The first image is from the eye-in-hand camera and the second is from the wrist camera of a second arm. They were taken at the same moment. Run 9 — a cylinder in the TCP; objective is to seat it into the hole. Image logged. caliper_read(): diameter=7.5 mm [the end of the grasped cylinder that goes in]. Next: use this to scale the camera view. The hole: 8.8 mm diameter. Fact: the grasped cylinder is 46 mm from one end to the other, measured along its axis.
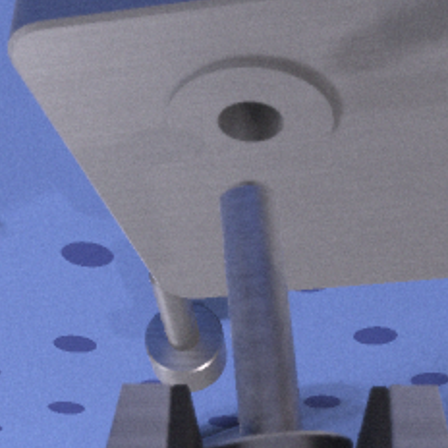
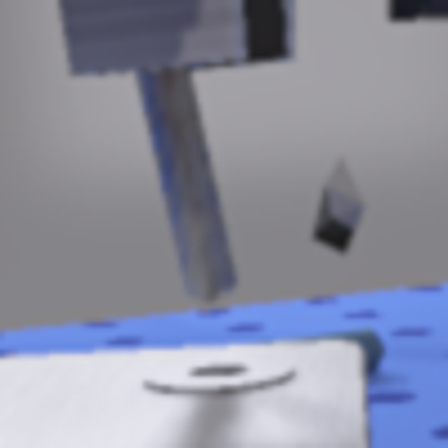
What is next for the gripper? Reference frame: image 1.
Tilt the cylinder's rear end 7° left and 8° to the near side, pivoting on its tip. Then slide it straight in.
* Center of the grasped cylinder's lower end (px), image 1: (247, 188)
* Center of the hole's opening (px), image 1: (250, 122)
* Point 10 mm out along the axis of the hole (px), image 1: (248, 185)
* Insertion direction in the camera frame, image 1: [0.00, -0.89, 0.45]
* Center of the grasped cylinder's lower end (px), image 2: (214, 297)
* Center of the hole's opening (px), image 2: (218, 371)
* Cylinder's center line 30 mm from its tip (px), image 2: (164, 79)
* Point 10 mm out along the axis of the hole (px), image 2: (214, 301)
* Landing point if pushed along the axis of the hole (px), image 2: (218, 370)
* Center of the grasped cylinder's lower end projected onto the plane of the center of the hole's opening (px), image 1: (248, 122)
